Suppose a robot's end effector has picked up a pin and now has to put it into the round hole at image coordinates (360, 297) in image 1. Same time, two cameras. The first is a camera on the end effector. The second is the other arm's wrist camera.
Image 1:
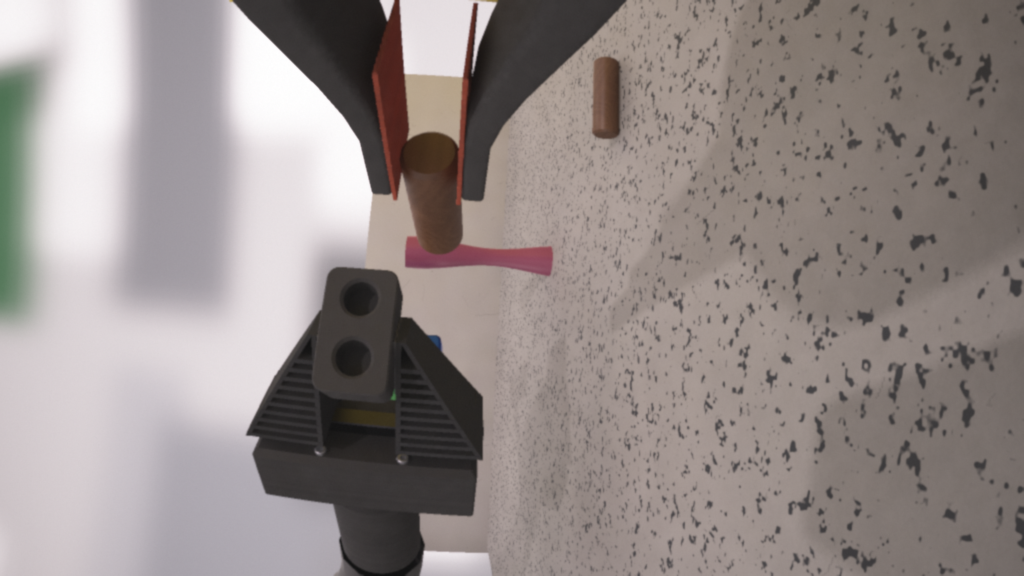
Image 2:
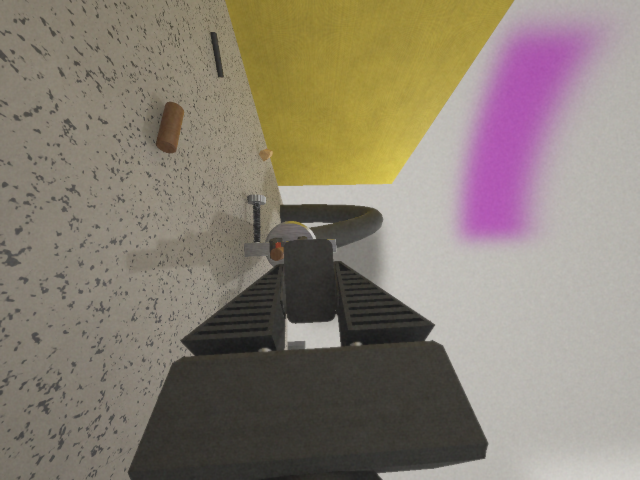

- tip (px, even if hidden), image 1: (440, 235)
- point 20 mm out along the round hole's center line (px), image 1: (349, 277)
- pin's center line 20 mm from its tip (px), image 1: (434, 193)
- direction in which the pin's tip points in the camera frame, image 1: [-0.07, 0.35, 0.94]
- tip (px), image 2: (276, 254)
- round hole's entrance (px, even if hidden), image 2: (308, 257)
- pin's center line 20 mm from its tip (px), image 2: (280, 253)
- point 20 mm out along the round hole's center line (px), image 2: (309, 255)
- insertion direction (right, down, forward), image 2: [0.03, 0.01, -1.00]
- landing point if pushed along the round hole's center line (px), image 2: (261, 261)
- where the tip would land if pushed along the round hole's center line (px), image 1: (442, 305)
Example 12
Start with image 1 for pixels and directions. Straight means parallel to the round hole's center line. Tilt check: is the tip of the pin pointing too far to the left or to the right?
right
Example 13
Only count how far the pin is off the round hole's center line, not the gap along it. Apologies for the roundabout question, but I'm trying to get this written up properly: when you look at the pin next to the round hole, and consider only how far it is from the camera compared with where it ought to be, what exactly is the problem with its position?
It's too close to the camera
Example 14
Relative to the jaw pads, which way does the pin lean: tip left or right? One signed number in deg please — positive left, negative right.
-3
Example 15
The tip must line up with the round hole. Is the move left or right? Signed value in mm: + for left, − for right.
27
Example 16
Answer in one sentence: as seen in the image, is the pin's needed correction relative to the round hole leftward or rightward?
Its needed correction is leftward.
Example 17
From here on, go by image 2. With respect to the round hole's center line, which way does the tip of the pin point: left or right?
left
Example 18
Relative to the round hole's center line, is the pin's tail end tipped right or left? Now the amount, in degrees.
right, 3 deg
